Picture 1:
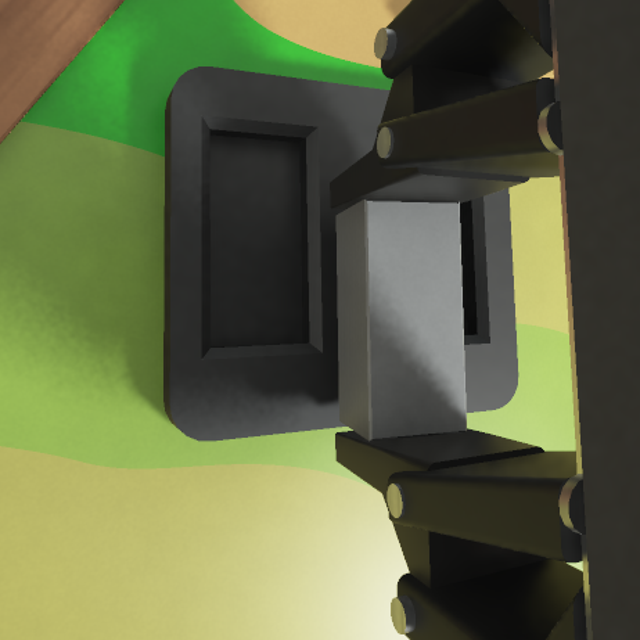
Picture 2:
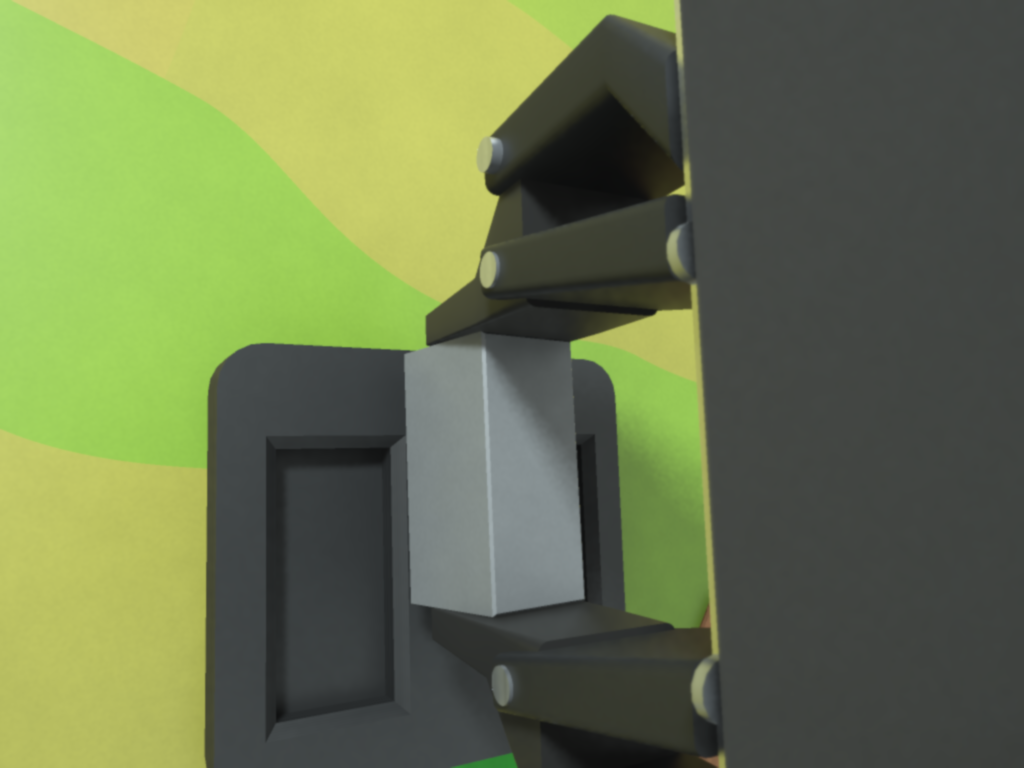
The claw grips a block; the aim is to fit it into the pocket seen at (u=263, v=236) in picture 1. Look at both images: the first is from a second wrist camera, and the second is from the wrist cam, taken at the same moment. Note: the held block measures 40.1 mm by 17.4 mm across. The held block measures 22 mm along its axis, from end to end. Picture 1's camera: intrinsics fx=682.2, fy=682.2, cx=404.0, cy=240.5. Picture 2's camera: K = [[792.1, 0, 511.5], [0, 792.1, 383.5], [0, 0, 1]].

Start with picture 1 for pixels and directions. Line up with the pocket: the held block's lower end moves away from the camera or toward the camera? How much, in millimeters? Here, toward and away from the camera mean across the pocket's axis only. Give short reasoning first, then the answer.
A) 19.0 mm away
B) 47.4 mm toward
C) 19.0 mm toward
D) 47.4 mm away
Picture 1: leading end at (379, 315), pocket at (263, 236)
Picture 2: leading end at (451, 474), pocket at (549, 558)
Let g be the gap along the axis, d the offset away from picture 1's camera, and s the offset downward in picture 1
s ≈ 19.7 mm
In picture 1 it looks 14.4 mm out along the axis: 0.29 g + 0.93 d - 0.24 s = 14.4
In picture 2 it looks -18.2 mm out along the axis: 0.55 g - 0.78 d - 0.31 s = -18.2
Solving: g = 5.0 mm, d = 19.0 mm
Final answer: C

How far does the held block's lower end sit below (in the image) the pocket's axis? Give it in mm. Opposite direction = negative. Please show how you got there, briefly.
Leading end at (379, 315), pocket at (263, 236)
Gap along the axis ≈ 4.9 mm
Pushed straight in, it lands at (369, 315)
Its miss has a component of 97.8 px down in the image
Scale that way ≈ 4.98 px/mm
Offset = 97.8 / 4.98 = 19.6 mm
Final answer: 19.6

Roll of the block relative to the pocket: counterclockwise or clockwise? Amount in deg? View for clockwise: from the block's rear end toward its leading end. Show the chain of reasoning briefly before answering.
Across its leading end, its midline runs from (377, 218) to (381, 415)
Matched to the pocket, that would run from (377, 218) to (381, 415)
So it's rolled about 0°
Final answer: 0 degrees

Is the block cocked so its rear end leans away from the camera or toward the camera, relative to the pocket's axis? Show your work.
If it were straight, the block would be seen about 25° from end-on
It's seen about 17° from end-on
Its rear end leans 25 - 17 = 8° toward the camera, so its leading end points away from the camera
Final answer: toward

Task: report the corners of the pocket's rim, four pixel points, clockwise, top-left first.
(212, 126), (309, 135), (312, 343), (212, 348)

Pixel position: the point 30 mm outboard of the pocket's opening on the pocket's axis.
(315, 213)

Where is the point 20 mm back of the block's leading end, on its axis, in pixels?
(412, 316)

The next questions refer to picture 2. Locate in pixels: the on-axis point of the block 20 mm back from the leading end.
(526, 469)

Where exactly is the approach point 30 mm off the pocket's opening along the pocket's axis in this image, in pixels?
(654, 573)

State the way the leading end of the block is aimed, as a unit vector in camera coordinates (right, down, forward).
[-0.62, 0.13, 0.77]

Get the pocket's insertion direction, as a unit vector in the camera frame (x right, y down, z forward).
[-0.50, 0.11, 0.86]

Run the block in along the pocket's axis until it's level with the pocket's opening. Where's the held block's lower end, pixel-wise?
(438, 475)
